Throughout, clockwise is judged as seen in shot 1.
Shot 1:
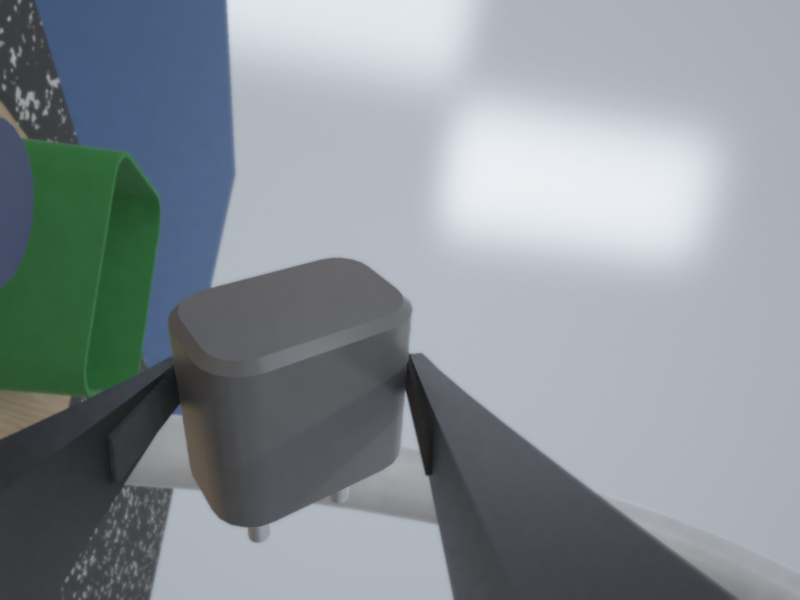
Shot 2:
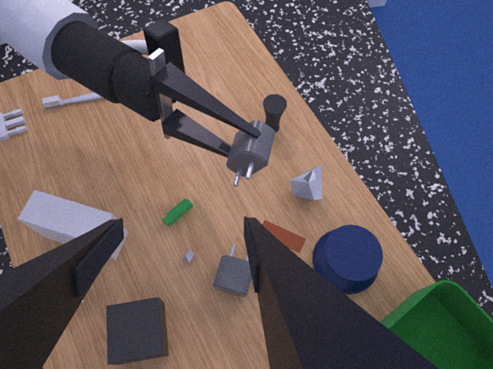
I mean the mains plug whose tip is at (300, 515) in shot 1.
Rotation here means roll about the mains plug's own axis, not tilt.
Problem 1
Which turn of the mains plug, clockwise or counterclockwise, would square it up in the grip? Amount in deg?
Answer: 31.7° clockwise

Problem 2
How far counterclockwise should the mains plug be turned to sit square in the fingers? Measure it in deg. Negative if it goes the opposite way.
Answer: -31.7
